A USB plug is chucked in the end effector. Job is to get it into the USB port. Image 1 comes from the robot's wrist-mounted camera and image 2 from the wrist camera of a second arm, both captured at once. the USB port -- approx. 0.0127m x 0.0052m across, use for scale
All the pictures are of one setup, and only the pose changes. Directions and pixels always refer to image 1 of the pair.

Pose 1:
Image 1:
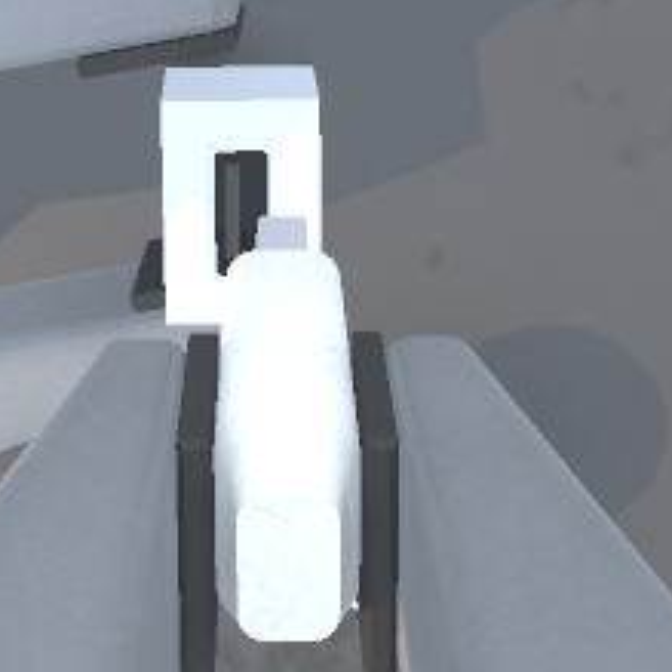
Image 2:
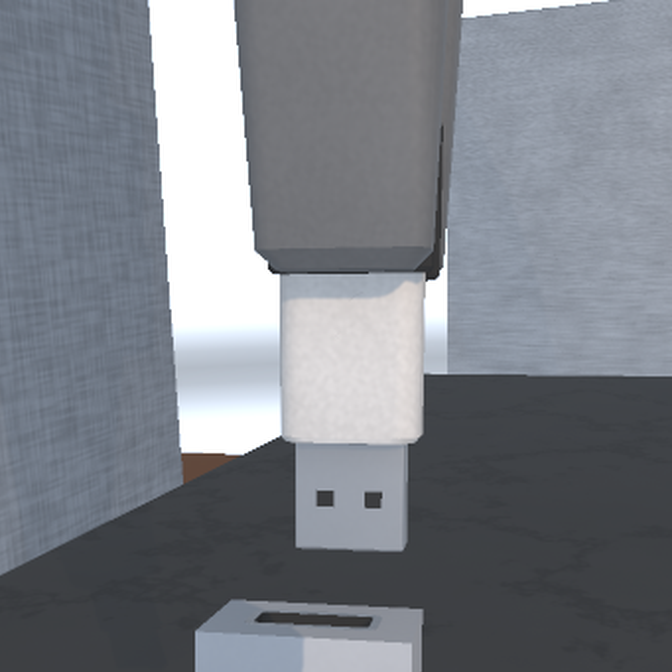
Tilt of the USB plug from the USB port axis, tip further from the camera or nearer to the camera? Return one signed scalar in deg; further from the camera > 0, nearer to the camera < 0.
0

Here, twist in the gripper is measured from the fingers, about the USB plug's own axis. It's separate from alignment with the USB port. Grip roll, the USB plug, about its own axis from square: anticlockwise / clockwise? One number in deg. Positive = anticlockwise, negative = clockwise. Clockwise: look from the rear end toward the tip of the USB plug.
0

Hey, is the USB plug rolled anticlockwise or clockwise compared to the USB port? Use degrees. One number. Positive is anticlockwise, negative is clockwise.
0
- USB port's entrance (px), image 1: (241, 213)
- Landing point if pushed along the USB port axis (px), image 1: (279, 247)
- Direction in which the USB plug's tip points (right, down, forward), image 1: [0.00, -0.19, 0.98]

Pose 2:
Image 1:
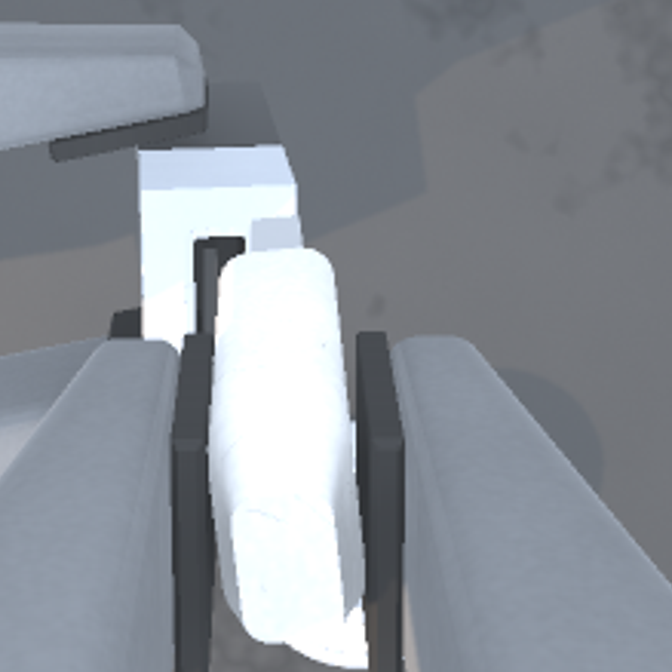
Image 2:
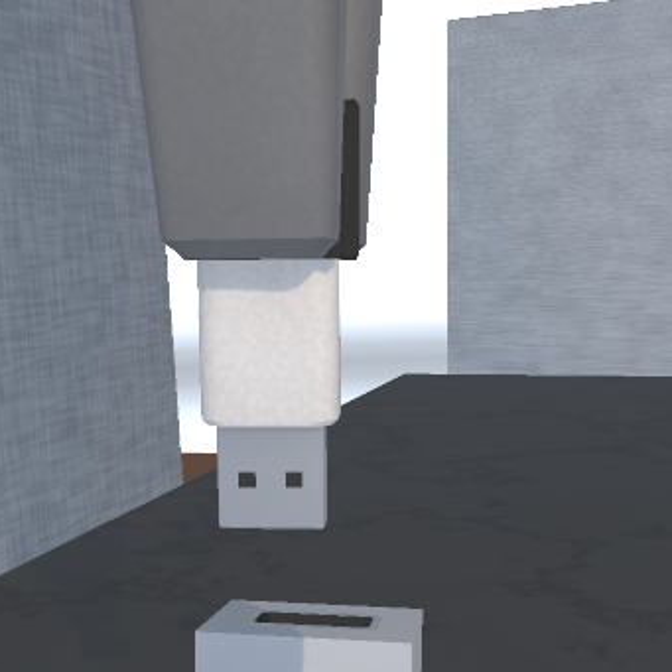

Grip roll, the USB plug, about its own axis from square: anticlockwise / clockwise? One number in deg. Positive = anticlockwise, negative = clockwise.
6

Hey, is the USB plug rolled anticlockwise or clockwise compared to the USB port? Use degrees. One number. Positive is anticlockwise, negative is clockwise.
6
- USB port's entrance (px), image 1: (220, 297)
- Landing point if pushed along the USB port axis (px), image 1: (271, 240)
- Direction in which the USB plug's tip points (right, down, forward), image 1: [0.00, -0.19, 0.98]

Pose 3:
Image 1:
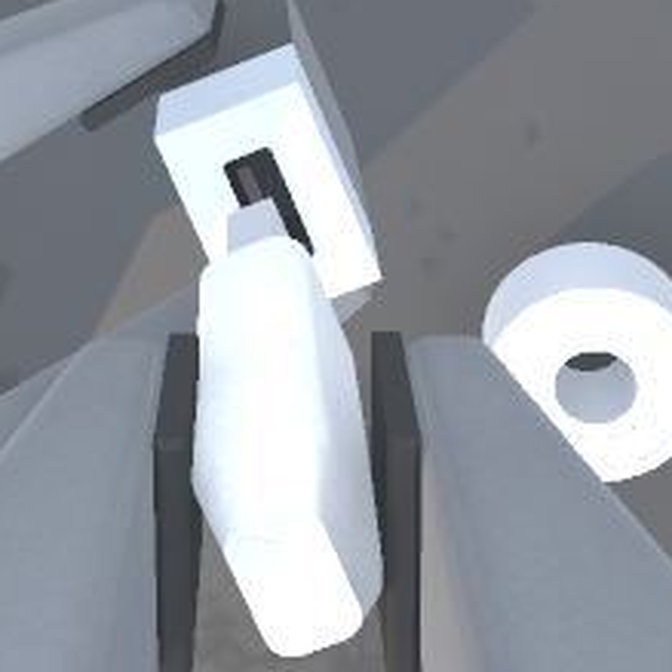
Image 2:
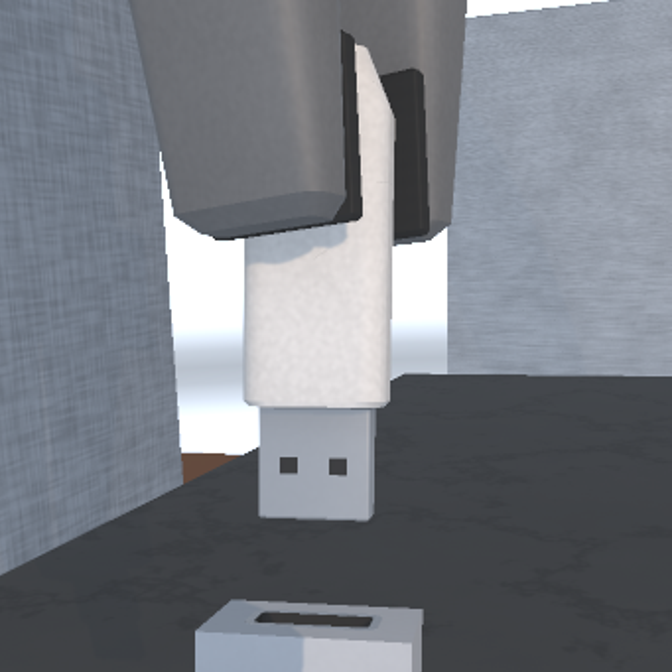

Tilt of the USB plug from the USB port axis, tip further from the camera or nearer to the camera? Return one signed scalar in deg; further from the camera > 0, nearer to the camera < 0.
0

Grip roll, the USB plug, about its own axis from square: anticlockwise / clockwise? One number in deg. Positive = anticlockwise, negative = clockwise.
22

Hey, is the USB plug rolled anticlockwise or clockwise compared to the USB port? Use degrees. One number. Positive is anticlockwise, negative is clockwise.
0
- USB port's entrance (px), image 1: (269, 209)
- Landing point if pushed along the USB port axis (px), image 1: (270, 211)
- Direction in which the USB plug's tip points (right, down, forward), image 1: [-0.02, -0.25, 0.97]

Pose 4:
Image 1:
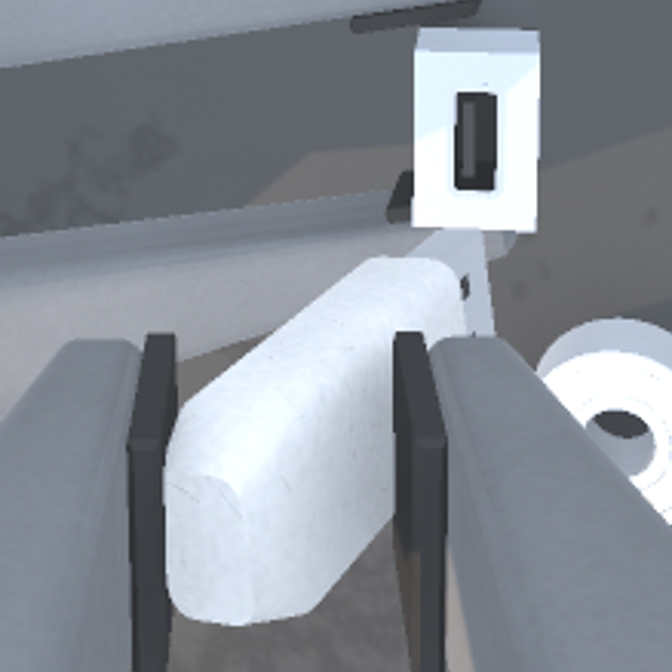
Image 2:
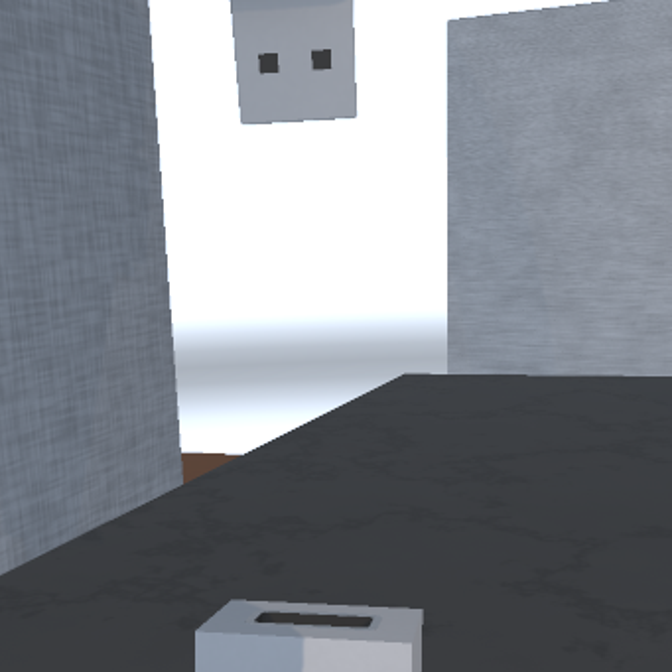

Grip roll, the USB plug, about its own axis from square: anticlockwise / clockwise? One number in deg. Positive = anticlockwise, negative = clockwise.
8

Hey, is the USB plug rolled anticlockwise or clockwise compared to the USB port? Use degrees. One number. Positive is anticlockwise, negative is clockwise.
8
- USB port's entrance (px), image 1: (475, 141)
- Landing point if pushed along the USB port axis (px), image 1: (476, 126)
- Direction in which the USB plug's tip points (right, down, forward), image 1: [0.47, -0.17, 0.87]

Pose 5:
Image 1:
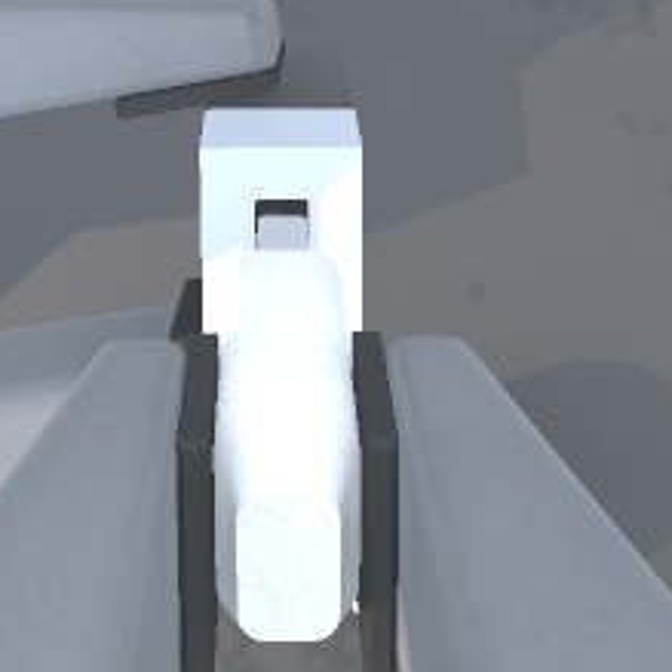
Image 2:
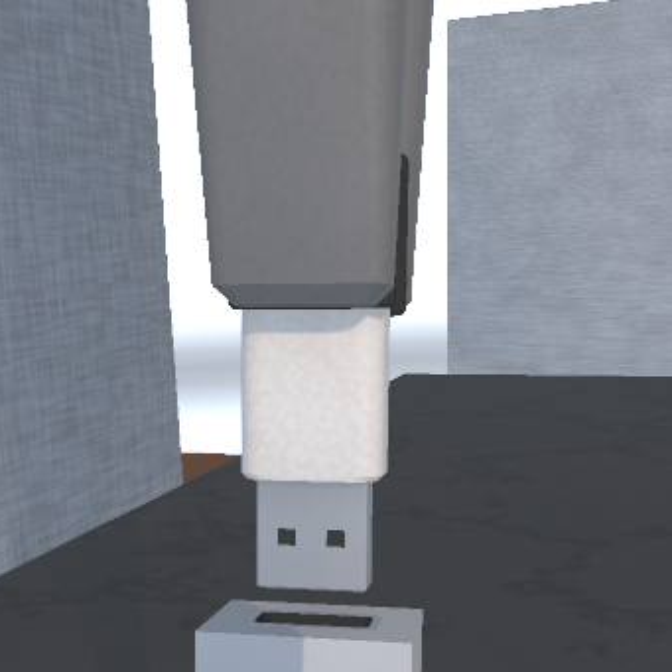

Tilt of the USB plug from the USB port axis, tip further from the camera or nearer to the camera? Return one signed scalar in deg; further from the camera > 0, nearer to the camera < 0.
0

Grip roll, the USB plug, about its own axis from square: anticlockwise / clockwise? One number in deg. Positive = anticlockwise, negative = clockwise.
0

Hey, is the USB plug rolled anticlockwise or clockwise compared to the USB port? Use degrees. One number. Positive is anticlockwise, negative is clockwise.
0
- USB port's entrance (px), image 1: (281, 262)
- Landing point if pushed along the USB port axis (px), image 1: (281, 262)
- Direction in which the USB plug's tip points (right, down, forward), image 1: [0.00, -0.19, 0.98]

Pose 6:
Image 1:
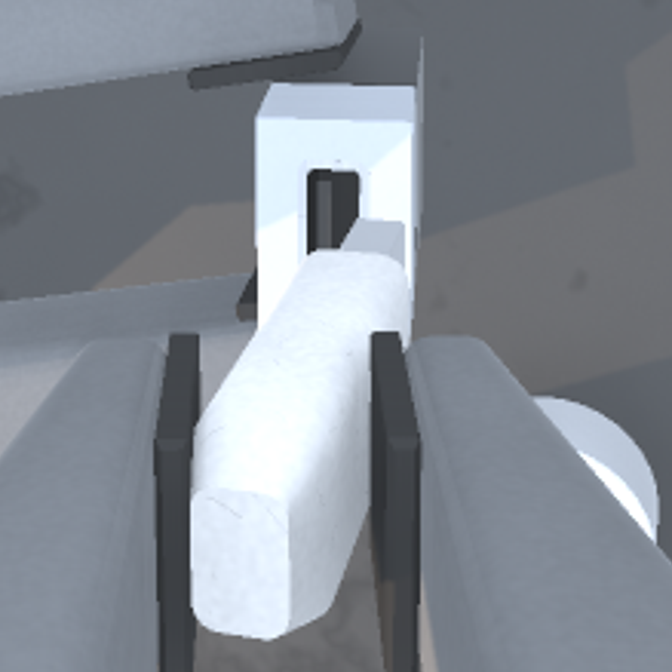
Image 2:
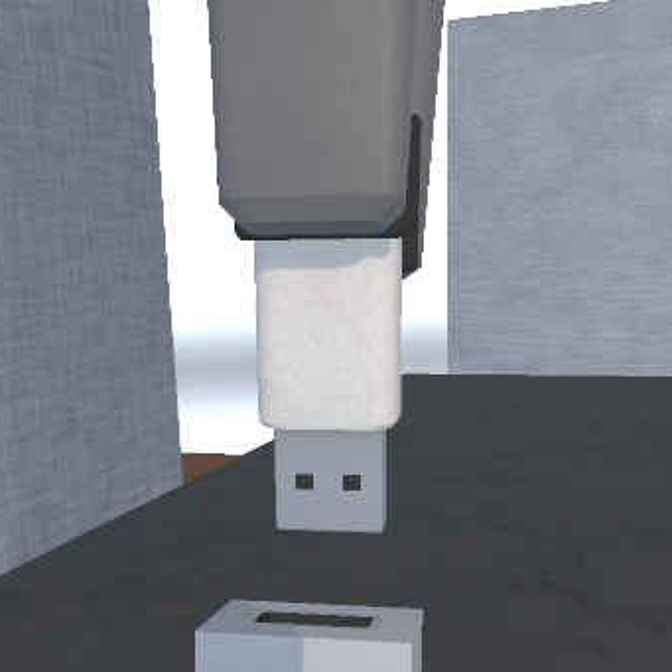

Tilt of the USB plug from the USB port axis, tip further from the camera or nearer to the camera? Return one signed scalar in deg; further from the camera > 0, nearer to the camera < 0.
-1

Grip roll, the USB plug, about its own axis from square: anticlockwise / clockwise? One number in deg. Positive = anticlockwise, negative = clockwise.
0

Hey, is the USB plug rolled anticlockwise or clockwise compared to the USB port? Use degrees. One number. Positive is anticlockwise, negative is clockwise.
0
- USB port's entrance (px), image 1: (333, 231)
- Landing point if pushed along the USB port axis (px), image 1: (385, 243)
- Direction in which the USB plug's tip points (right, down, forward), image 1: [0.26, -0.19, 0.95]
